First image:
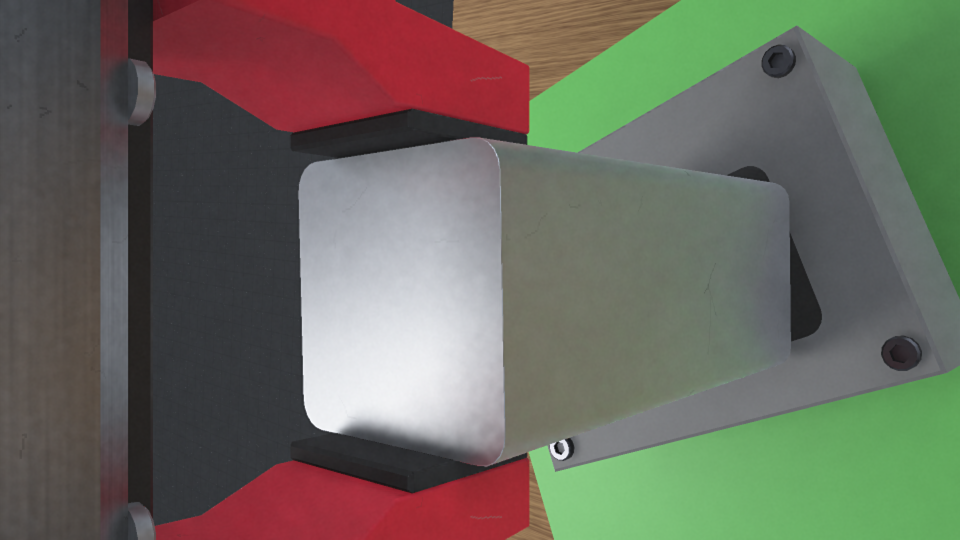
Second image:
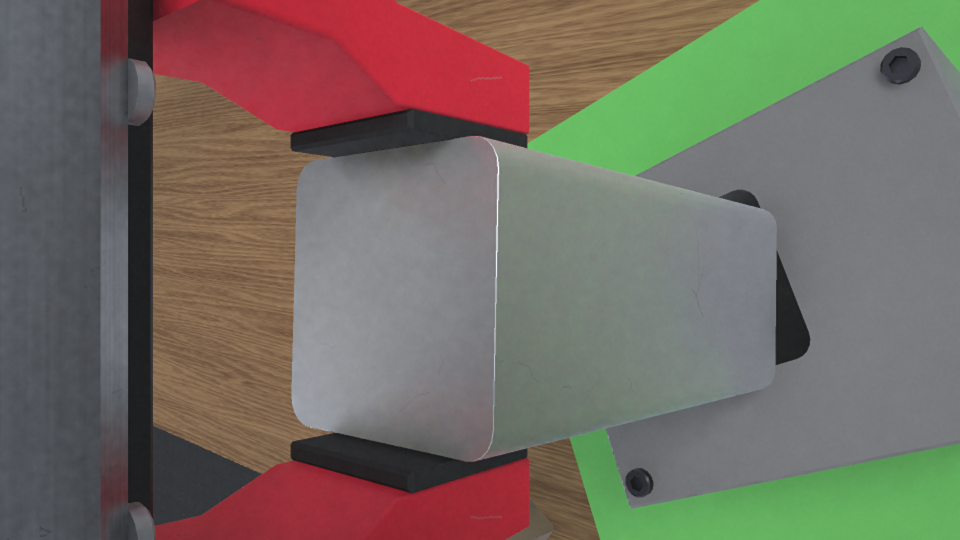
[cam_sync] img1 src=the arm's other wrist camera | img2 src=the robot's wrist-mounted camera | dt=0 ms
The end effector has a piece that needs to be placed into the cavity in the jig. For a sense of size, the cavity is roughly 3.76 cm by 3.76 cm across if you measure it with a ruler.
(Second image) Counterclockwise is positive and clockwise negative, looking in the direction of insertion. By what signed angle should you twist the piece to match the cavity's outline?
+21°
